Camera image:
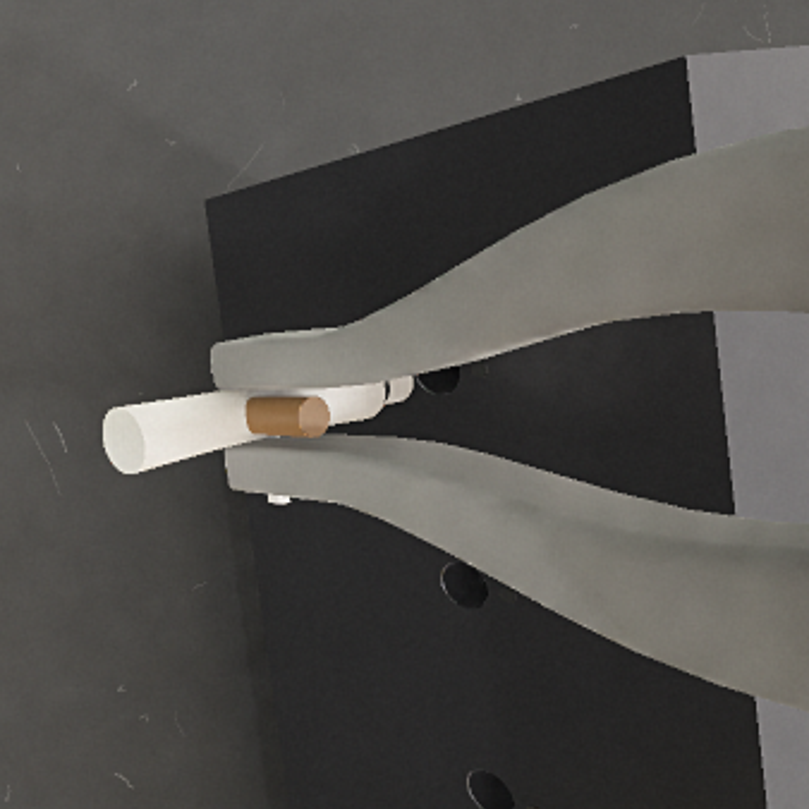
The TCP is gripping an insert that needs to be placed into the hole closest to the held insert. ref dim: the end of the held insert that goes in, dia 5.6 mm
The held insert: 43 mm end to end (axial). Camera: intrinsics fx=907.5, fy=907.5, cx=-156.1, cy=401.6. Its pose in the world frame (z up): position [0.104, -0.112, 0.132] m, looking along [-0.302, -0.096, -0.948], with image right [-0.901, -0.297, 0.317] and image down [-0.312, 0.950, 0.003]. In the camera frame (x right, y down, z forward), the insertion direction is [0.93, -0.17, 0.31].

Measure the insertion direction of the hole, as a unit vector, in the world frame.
[-0.88, -0.47, 0.00]
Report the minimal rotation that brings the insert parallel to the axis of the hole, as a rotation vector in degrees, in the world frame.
[0, 0, 0]
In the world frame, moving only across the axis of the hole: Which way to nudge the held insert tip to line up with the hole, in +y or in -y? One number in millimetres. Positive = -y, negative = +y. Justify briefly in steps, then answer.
Move down in the image ≈ -0.1 mm, along [-0.46, 0.87, 0.17]
Move away from the camera ≈ 0.0 mm, along [-0.08, 0.15, -0.98]
y: -0.1 × 0.87 + 0.0 × 0.15 = -0.1 mm
=> 0.1
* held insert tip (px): x=395, y=380
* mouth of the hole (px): x=436, y=370
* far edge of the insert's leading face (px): x=377, y=384
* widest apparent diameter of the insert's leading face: 42 px
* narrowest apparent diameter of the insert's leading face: 36 px
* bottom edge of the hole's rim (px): x=443, y=393
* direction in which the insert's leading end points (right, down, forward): [0.93, -0.17, 0.31]
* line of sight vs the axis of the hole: 39 deg
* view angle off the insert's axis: 41 deg
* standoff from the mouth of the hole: 7.7 mm
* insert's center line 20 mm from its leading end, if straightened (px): x=277, y=406
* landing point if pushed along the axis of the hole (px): x=436, y=371
